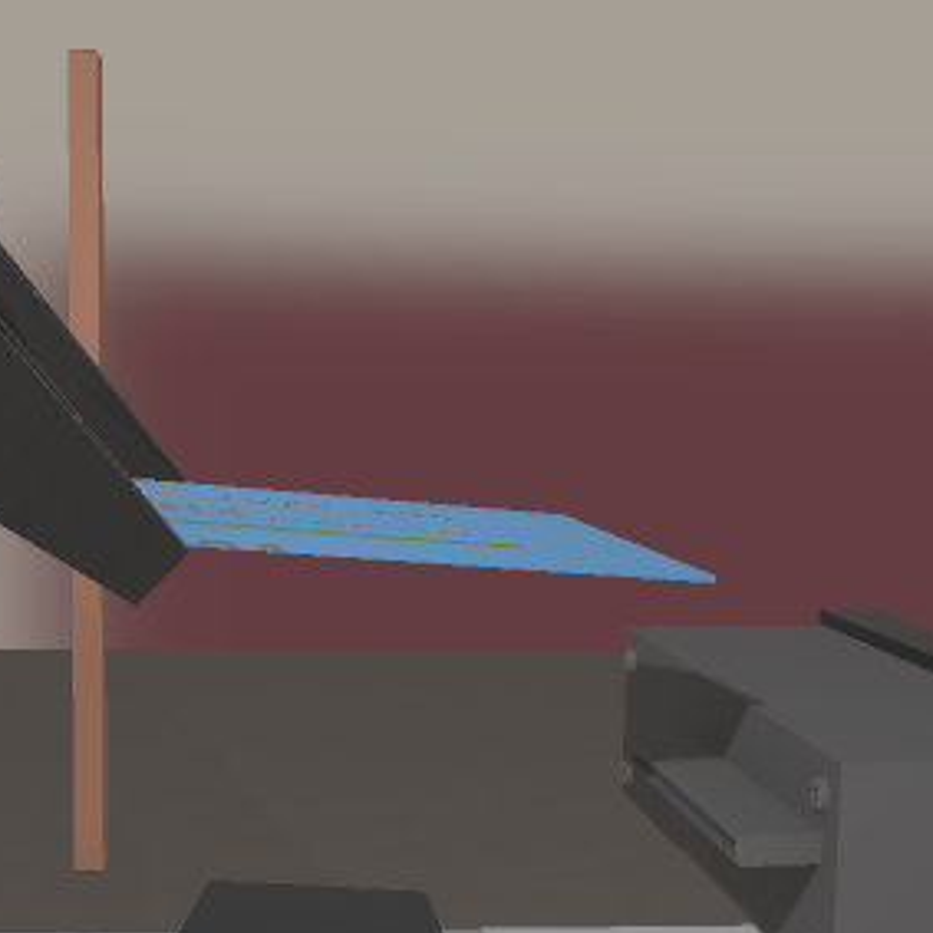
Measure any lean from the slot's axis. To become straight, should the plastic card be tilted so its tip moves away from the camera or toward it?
It should be tilted so its tip moves toward the camera.
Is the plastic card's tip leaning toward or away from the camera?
It's leaning away from the camera.
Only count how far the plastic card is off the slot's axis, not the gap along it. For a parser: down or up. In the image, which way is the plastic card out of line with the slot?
up
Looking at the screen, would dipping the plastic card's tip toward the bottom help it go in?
No
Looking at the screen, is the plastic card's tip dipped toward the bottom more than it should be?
Yes
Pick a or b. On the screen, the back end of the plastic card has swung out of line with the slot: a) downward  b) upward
b
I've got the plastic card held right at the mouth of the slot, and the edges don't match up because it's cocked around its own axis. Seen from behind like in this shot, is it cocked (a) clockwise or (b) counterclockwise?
a
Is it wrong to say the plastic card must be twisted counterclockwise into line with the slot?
No
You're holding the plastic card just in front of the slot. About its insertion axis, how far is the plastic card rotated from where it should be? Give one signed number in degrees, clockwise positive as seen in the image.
+3°
